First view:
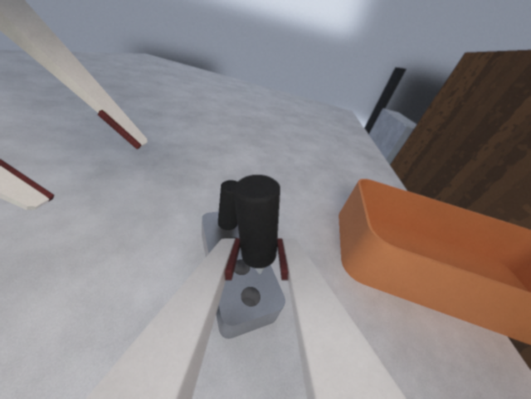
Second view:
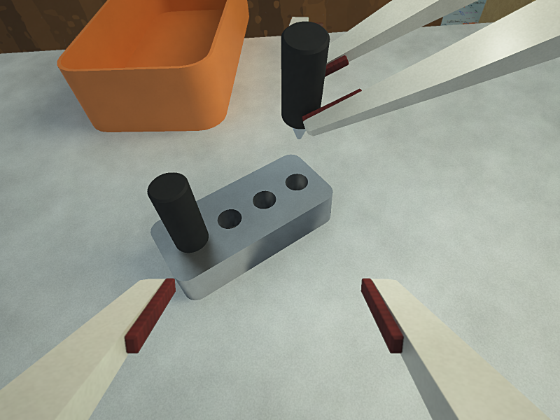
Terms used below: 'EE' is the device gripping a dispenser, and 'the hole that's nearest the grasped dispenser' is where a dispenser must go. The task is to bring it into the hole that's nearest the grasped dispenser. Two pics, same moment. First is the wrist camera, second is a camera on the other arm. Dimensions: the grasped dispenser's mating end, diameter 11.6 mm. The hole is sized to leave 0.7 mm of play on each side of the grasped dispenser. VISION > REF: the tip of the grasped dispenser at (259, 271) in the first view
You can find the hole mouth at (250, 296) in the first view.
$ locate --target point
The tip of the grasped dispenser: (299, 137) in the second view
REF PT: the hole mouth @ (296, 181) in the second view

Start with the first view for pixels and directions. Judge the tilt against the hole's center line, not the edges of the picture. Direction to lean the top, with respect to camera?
Away from the camera.
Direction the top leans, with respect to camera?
Toward the camera.
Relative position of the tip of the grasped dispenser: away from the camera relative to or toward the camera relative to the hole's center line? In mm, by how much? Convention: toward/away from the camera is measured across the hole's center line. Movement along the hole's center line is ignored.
1.9 mm toward
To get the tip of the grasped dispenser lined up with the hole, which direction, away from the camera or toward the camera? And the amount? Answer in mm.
1.9 mm away
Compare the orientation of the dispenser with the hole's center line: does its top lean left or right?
left
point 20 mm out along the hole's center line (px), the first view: (256, 280)
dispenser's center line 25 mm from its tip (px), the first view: (258, 241)
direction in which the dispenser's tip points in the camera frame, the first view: [0.00, 0.78, 0.62]
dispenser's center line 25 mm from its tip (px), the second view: (301, 100)
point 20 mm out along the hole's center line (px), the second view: (295, 155)
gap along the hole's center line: 31.9 mm
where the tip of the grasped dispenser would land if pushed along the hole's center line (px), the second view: (300, 181)
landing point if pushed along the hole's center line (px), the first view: (250, 299)
